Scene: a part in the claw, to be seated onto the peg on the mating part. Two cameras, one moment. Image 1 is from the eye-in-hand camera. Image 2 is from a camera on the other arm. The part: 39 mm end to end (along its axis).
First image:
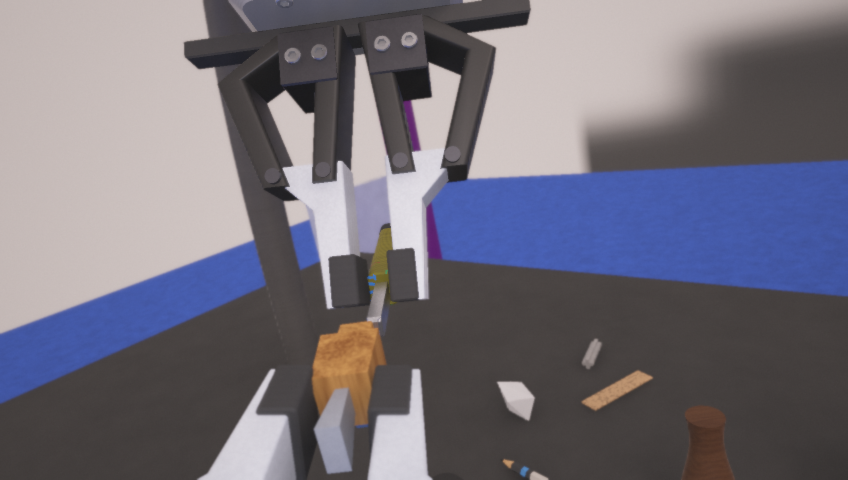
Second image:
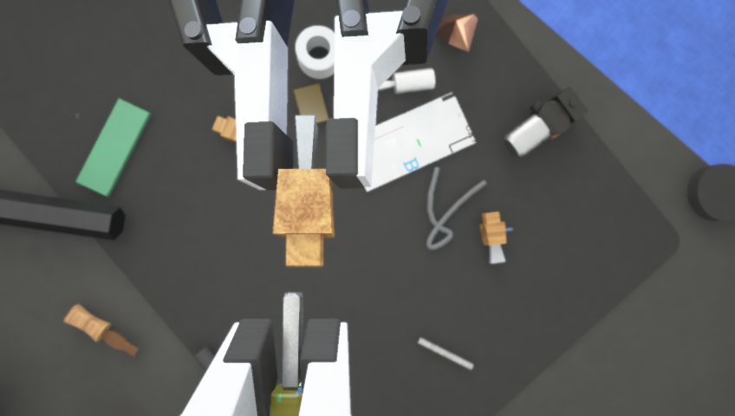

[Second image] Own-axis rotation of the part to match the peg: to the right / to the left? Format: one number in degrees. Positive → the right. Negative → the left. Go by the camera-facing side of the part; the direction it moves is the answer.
-2
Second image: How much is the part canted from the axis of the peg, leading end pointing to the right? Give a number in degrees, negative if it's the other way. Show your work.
Leading end at [305, 266]
30 mm back along its center line: [306, 153]
If it were straight, that would be at [306, 153]
The difference has a component of 0.0 px to the right
At about 3.77 px/mm, that's 0.0 / 3.77 = 0.0 mm
Its back end leans asin(0.0 / 30) = 0° that way
So: 0
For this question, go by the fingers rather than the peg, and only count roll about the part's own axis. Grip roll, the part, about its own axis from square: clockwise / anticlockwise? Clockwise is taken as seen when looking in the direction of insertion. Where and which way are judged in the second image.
anticlockwise
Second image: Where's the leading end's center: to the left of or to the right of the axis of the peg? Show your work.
Leading end at [305, 266], peg at [293, 293]
Gap along the axis ≈ 6.8 mm
Pushed straight on, it lands at [304, 293]
Its miss has a component of 11.2 px to the right
Scale that way ≈ 3.91 px/mm
Offset = 11.2 / 3.91 = 2.9 mm
So: right
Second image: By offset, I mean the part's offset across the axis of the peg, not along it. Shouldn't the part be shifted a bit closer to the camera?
No
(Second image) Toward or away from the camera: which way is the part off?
Toward the camera
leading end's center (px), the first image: [360, 340]
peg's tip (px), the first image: [375, 329]
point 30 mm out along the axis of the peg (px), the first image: [360, 400]
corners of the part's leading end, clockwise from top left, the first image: [339, 324], [372, 320], [380, 355], [348, 359]
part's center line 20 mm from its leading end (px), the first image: [348, 388]
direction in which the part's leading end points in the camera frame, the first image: [0.02, -0.37, 0.93]
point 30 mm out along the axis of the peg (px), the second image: [295, 179]
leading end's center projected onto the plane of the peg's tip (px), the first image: [363, 326]
